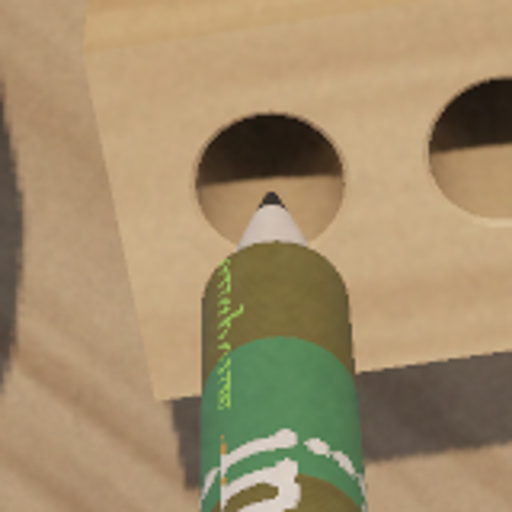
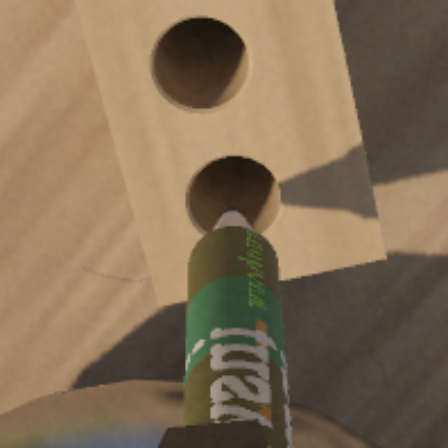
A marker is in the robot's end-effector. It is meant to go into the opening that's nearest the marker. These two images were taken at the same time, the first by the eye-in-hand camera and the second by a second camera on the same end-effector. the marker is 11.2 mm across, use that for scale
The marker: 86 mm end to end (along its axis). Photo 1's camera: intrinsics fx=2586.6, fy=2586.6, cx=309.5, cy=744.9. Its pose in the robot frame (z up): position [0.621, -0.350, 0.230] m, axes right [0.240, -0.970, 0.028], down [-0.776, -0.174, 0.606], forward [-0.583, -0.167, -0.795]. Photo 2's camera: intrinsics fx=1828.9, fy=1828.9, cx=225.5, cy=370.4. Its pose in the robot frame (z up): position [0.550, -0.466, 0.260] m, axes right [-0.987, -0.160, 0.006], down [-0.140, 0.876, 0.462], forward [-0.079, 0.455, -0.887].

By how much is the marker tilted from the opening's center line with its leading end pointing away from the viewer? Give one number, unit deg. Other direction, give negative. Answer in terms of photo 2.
0.1
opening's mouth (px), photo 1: [270, 187]
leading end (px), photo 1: [271, 198]
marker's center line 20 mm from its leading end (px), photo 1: [275, 314]
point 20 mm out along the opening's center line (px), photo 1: [274, 301]
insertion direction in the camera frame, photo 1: [-0.03, -0.61, 0.80]
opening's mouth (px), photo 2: [235, 200]
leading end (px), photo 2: [232, 209]
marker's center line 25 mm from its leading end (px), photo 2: [233, 288]
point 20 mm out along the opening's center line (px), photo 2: [236, 261]
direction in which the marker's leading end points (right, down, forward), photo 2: [-0.01, -0.46, 0.89]
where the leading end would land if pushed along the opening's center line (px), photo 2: [231, 200]
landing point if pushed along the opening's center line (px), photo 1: [270, 182]
